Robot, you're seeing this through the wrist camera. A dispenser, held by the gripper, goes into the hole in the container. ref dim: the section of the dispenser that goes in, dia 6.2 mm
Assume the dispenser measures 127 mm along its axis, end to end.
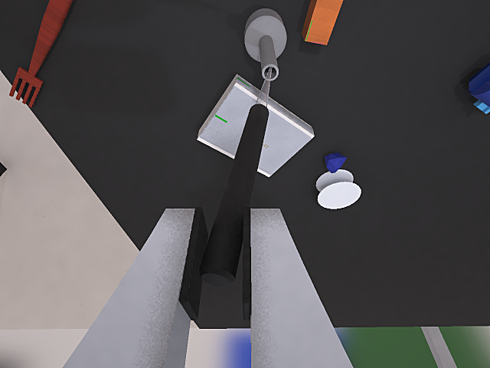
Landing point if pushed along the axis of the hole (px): [270, 65]
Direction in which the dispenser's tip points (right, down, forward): [0.16, -0.71, 0.68]
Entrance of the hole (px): [270, 73]
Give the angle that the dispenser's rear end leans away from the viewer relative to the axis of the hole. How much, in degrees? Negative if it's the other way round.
-3
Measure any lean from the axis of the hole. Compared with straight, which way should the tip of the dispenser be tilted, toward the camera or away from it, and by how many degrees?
Toward the camera, 3°
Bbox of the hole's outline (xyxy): [264, 66, 276, 79]
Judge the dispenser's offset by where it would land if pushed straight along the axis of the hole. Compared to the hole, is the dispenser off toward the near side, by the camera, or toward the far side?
Toward the near side, 4.0 mm.
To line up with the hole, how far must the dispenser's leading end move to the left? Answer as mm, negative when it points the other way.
0.9
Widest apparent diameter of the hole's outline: 13 px
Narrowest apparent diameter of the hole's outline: 12 px
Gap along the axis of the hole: 1.8 mm
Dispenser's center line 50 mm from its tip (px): [259, 110]
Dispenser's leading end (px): [271, 67]
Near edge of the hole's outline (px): [269, 66]
